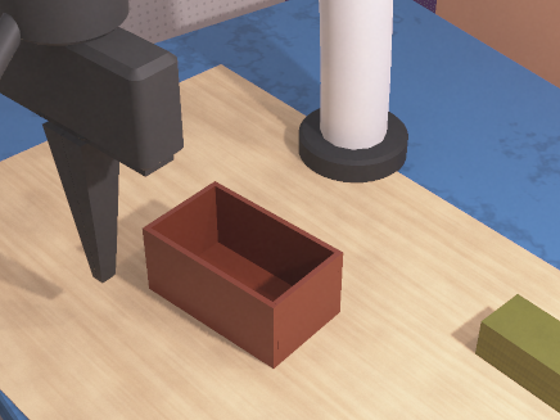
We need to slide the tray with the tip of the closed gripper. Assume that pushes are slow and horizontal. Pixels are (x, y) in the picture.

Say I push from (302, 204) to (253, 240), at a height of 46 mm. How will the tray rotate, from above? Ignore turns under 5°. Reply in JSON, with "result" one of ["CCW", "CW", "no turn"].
{"result": "no turn"}

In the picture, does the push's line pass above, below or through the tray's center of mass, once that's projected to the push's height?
Through it

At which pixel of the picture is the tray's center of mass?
(243, 276)

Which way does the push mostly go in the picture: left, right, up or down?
left
